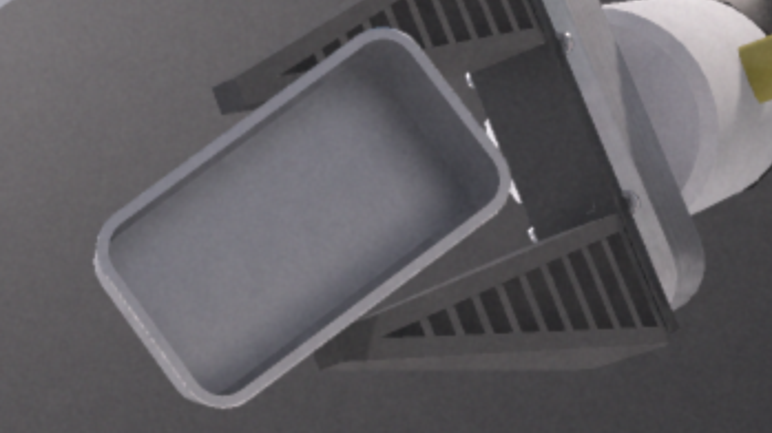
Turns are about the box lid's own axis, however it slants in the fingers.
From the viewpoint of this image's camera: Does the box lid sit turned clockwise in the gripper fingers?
no
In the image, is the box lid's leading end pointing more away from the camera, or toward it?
toward
